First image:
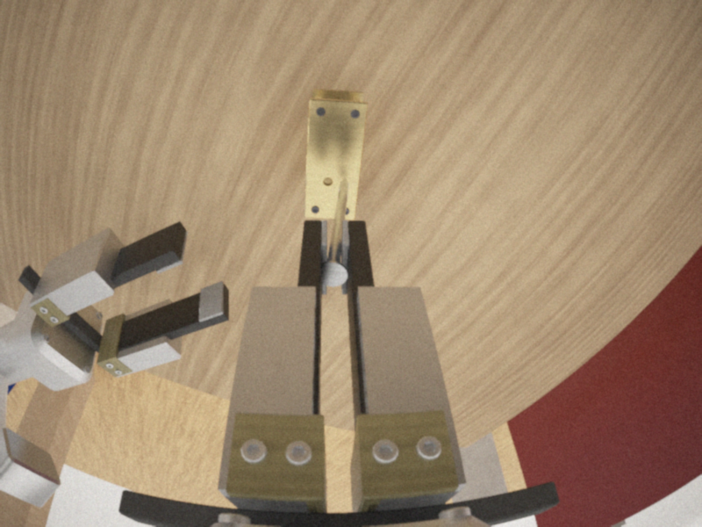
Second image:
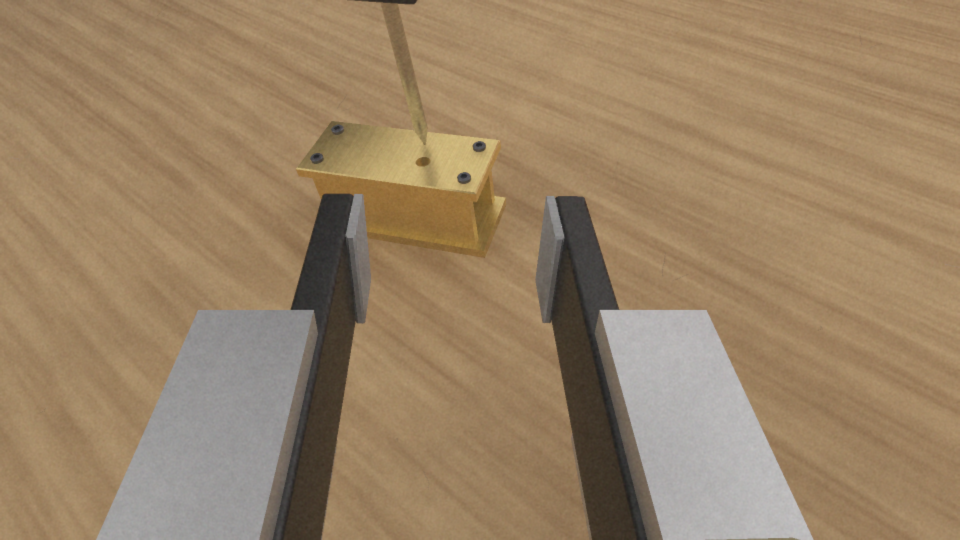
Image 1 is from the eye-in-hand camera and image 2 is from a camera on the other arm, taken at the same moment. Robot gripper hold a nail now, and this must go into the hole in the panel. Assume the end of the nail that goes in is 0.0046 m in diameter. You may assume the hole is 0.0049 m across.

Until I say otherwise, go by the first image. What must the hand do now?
Tilt the nail's back end 5° right, pivoting on its tip. Move the nail 0.87 cm left and 0.17 cm to the far side. Then push it straight in.
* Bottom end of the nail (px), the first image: (345,178)
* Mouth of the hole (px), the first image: (327,181)
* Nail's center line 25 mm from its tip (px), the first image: (341,201)
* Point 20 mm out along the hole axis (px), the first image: (327,200)
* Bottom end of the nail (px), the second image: (424,144)
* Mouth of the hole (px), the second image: (423,161)
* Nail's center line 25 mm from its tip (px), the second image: (409,82)
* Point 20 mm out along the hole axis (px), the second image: (411,109)
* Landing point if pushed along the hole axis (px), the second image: (425,144)
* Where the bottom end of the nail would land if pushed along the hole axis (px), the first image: (345,178)

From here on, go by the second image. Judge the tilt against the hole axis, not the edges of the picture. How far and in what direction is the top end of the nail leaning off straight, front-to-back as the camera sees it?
5° toward the camera

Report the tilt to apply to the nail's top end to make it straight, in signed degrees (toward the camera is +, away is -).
-5°
